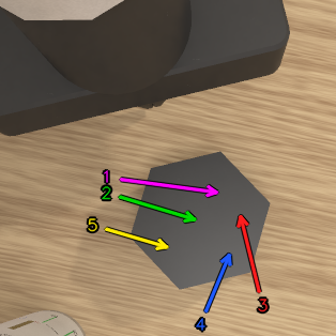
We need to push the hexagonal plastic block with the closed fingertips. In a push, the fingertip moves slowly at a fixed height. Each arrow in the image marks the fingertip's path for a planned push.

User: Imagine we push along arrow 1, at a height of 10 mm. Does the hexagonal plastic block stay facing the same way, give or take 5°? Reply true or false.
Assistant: false
